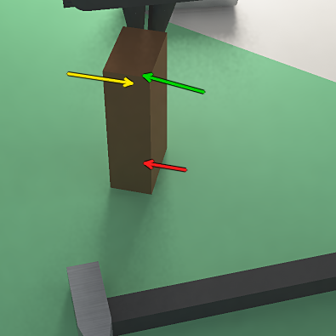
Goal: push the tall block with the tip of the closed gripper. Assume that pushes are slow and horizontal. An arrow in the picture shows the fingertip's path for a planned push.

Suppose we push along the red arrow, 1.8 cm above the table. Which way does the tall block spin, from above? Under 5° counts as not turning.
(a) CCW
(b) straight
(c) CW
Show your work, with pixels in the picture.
The push goes from (185, 169) to (145, 163).
In the picture, it goes mostly left.
The center of mass is at (137, 113). Projected to the push's height, it's at (138, 150).
The push's line passes below the center of mass.
Pushing left, below the center of mass, turns it clockwise.
Answer: c
